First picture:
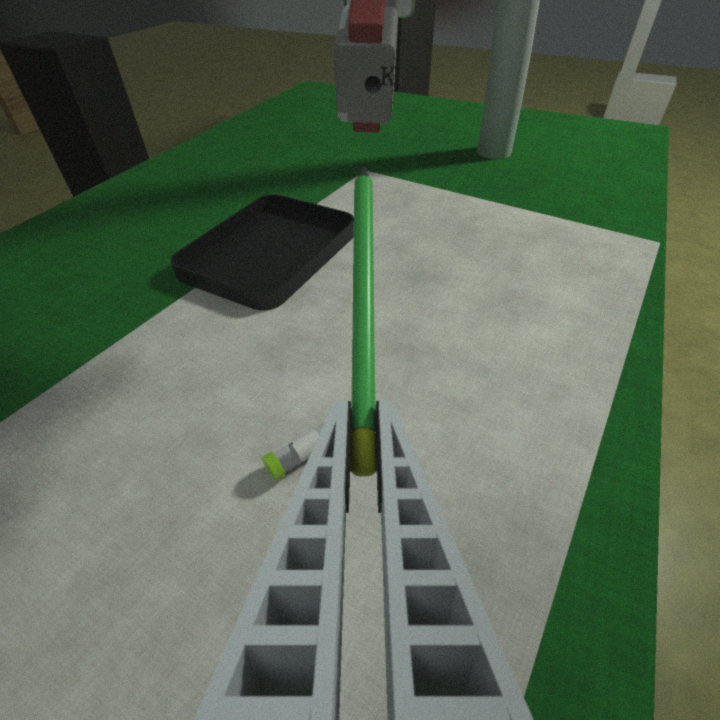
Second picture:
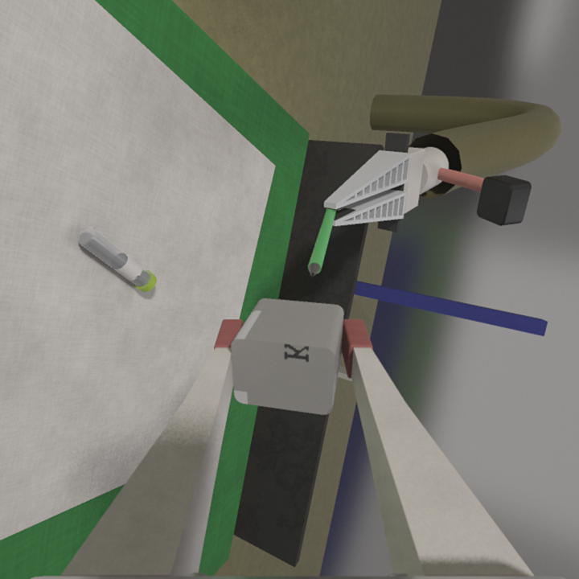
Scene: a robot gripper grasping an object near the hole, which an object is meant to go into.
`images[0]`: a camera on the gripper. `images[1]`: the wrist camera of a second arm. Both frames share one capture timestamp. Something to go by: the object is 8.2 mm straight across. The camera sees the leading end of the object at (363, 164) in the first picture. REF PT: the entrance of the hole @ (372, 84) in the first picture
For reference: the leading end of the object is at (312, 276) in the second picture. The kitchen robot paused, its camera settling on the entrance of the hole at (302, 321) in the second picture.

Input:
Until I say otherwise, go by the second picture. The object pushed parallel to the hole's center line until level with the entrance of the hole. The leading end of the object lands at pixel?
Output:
(292, 321)

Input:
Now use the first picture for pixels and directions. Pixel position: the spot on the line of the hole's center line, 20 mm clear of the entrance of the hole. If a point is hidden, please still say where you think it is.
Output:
(370, 107)

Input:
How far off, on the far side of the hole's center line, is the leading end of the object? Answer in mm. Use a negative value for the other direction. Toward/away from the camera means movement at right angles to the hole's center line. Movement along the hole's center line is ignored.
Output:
4.5

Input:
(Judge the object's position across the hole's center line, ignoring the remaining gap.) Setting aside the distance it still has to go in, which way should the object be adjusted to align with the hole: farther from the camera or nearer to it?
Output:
Nearer

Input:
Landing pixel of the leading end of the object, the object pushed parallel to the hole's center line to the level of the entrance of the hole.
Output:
(371, 93)

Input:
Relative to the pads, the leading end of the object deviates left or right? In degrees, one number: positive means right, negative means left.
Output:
0.0

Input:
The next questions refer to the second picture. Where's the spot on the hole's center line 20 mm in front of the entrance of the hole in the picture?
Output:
(309, 303)

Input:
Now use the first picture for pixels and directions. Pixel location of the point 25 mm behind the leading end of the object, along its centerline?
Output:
(363, 203)

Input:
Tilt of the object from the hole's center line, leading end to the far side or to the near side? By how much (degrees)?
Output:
1.2° to the near side

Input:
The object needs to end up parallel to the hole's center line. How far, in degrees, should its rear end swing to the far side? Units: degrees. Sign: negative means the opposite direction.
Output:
-1.2

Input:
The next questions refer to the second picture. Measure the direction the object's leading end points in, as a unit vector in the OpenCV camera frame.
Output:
[-0.18, 0.46, -0.87]

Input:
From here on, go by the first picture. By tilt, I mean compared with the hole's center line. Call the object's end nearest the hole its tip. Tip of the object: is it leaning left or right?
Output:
Left.

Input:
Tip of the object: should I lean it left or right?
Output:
Right.

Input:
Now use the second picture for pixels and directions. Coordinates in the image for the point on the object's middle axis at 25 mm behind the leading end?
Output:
(316, 259)

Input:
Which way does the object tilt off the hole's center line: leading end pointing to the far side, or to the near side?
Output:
far side

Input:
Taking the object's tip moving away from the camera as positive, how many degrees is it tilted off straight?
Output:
3.7°
